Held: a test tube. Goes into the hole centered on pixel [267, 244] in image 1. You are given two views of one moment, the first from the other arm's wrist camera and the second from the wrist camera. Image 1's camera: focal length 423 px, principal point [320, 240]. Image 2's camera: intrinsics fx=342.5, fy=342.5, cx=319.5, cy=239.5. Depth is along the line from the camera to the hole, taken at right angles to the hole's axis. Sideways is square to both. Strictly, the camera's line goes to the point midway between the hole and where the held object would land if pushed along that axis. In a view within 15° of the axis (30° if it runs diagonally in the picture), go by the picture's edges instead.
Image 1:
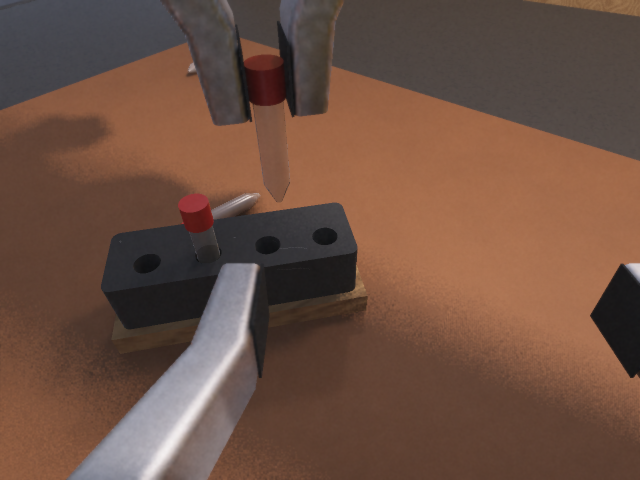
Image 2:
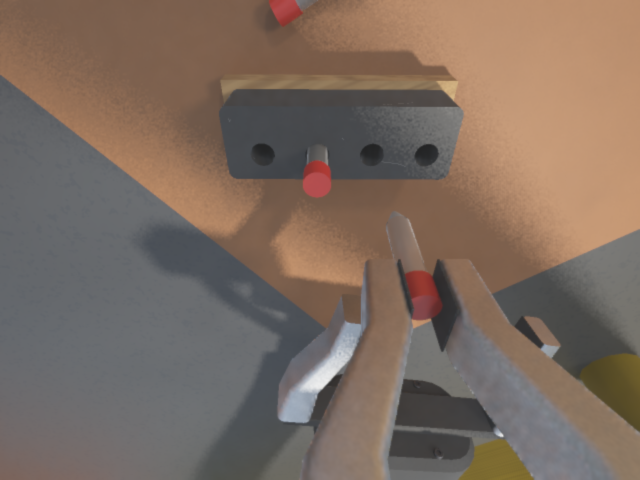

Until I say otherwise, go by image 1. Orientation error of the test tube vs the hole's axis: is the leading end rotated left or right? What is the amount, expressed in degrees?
0 deg

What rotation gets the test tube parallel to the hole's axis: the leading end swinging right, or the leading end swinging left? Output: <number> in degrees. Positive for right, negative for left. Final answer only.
0

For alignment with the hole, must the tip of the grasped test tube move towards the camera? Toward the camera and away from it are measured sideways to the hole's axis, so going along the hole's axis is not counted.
no

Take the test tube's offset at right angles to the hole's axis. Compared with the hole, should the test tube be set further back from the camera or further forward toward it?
Further back
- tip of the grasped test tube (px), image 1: [279, 200]
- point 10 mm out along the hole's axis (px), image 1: [264, 225]
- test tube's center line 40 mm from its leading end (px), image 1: [265, 78]
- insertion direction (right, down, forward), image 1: [0.02, 0.72, 0.70]
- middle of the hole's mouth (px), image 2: [371, 155]
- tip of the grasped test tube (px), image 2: [394, 213]
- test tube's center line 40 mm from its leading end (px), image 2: [419, 296]
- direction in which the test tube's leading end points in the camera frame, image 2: [0.00, -0.62, 0.78]
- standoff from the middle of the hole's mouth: 28.2 mm
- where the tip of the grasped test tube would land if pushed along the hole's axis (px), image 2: [383, 176]
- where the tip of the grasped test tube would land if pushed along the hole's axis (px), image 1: [285, 260]

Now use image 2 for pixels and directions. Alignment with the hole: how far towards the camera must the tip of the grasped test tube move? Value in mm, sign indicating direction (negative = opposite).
+10.9
